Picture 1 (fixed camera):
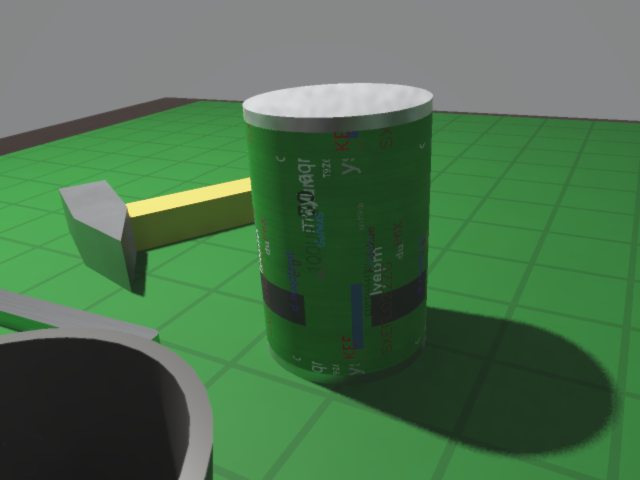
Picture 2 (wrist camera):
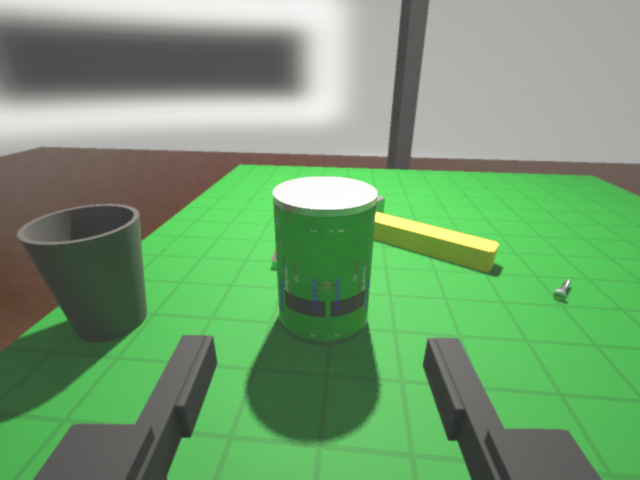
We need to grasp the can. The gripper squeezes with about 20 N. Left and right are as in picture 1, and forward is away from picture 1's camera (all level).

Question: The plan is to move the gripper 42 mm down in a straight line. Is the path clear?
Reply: Yes.
